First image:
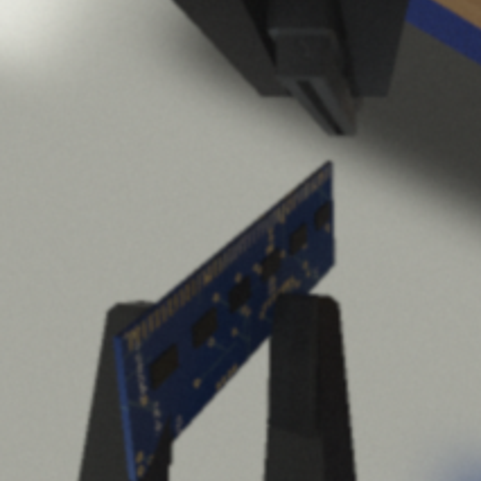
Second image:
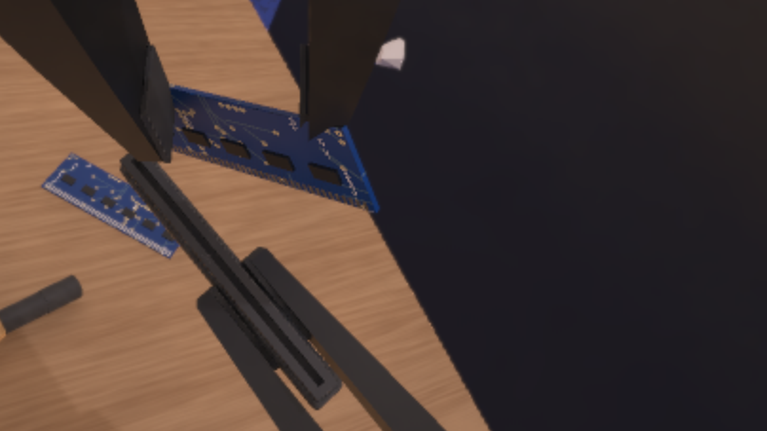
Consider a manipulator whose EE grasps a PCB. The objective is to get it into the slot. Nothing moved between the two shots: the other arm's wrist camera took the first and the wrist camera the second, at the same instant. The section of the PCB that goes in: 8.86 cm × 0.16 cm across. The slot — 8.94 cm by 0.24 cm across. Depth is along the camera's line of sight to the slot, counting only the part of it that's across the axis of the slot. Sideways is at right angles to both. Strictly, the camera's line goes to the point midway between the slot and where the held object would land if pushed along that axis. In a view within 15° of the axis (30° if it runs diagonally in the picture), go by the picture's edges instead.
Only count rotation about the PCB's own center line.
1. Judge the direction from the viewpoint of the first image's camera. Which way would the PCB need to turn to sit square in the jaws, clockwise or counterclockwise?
clockwise
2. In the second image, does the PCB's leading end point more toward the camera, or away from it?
away
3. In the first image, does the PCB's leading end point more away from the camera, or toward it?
toward
